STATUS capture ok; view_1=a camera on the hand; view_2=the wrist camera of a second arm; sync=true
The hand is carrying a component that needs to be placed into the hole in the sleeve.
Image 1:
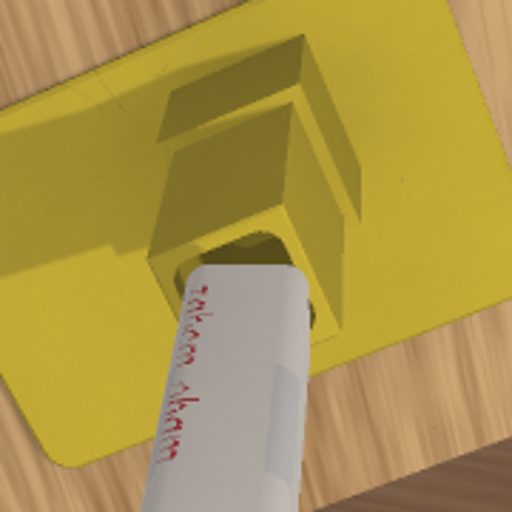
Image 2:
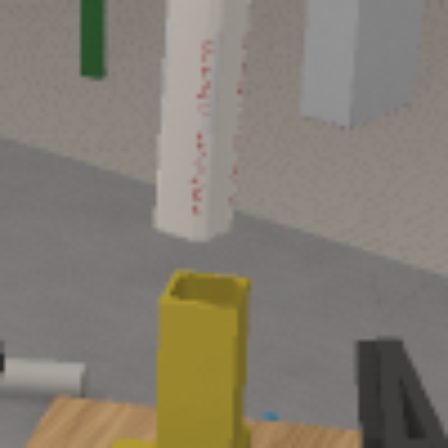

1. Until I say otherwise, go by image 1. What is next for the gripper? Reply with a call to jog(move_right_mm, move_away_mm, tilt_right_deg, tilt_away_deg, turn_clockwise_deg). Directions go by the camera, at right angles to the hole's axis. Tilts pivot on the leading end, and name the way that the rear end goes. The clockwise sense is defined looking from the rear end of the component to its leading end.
jog(-0.8, 4.2, 0, -3, -23)
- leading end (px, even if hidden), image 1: (249, 317)
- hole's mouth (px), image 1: (245, 298)
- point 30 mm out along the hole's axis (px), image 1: (232, 398)
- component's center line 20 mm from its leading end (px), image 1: (238, 396)
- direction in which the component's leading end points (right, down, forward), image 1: [0.01, -0.60, 0.80]
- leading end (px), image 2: (192, 230)
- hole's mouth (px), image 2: (205, 288)
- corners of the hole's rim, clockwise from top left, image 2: (181, 273), (241, 279), (231, 304), (168, 297)
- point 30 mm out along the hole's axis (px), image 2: (209, 171)
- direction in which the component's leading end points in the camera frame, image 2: [-0.10, 0.91, 0.40]
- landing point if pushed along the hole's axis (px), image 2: (191, 292)
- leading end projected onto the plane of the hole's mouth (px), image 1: (255, 268)
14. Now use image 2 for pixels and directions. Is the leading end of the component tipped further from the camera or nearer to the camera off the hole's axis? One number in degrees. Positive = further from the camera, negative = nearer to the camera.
-2
